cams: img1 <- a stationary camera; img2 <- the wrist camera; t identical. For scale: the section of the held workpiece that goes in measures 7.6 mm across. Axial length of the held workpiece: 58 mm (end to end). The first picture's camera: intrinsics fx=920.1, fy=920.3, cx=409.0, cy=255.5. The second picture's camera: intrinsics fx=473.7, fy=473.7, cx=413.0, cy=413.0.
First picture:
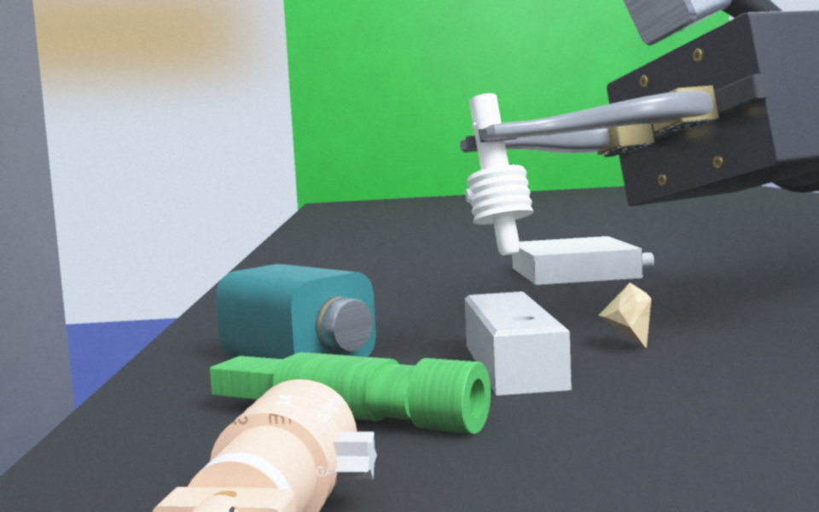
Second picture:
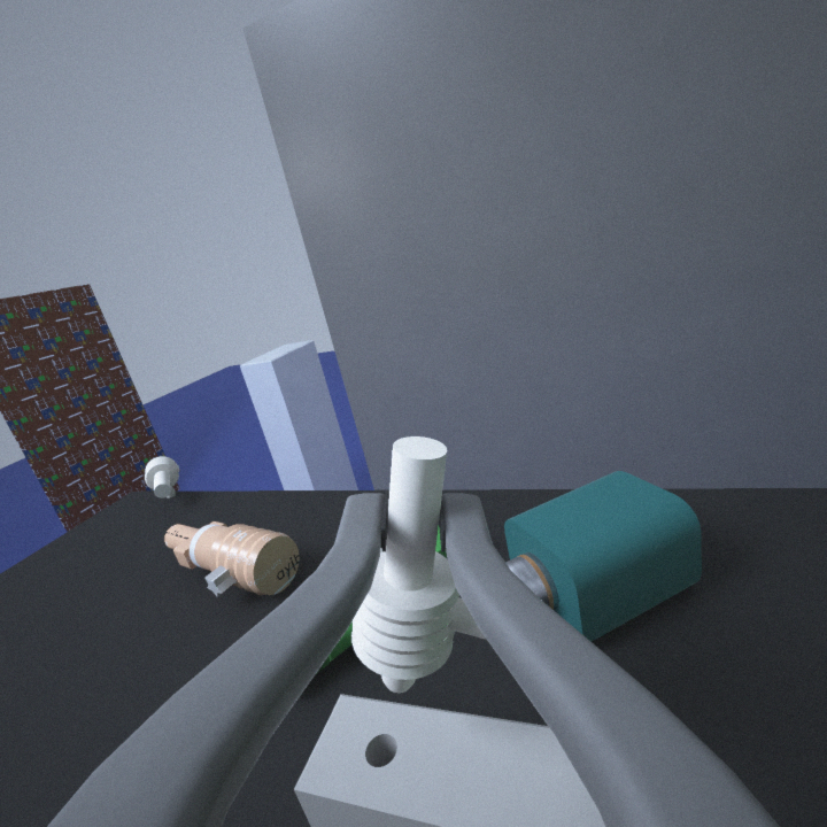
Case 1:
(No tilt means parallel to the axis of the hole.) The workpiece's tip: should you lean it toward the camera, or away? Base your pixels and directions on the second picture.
toward
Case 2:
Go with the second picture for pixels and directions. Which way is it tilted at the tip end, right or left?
left
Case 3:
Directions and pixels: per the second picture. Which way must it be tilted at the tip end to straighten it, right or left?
right
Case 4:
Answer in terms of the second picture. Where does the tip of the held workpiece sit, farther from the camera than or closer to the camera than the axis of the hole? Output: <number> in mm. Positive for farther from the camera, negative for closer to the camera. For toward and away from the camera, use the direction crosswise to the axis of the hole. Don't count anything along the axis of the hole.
-3.9
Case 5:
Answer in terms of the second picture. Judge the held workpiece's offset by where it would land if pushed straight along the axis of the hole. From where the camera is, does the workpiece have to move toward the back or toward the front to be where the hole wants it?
back
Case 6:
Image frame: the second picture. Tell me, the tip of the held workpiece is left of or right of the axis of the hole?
right
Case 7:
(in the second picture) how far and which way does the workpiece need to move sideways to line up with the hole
8.6 mm left
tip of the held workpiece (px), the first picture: (509, 253)
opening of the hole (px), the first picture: (523, 318)
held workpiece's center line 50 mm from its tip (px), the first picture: (486, 118)
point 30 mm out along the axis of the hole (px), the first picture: (520, 232)
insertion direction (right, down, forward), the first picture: [0.05, 0.99, 0.13]
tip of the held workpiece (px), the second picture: (398, 680)
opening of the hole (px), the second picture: (381, 750)
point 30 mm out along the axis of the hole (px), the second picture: (348, 657)
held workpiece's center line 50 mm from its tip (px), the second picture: (416, 484)
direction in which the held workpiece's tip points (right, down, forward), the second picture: [-0.08, 0.93, 0.35]
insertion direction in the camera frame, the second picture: [0.22, 0.92, 0.33]
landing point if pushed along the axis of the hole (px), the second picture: (419, 747)
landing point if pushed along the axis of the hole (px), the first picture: (512, 313)
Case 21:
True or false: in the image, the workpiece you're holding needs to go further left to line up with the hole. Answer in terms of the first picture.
False
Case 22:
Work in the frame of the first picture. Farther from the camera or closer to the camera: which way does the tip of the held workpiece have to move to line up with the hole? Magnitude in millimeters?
closer, 8.6 mm
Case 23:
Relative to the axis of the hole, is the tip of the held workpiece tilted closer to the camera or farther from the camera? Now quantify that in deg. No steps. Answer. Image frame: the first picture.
closer, 15°
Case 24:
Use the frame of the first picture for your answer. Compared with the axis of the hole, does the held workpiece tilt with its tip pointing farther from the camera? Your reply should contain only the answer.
no
